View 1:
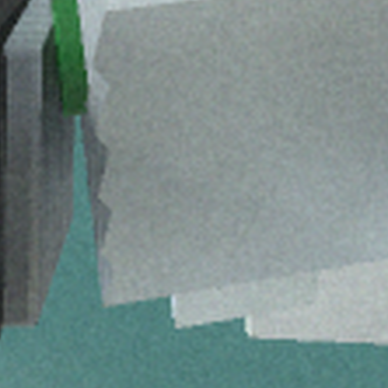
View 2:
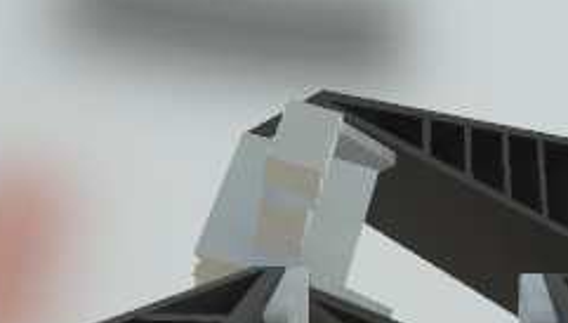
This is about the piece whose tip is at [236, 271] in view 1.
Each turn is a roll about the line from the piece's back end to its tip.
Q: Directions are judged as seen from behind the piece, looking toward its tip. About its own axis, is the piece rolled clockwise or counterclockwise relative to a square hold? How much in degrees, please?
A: Counterclockwise, 12 degrees
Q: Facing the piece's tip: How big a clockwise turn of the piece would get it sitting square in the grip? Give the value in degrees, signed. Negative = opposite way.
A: -12
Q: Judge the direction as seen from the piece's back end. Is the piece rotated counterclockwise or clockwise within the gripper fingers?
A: Counterclockwise
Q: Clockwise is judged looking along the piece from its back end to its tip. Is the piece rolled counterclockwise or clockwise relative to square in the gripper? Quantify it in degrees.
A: Counterclockwise, 12 degrees
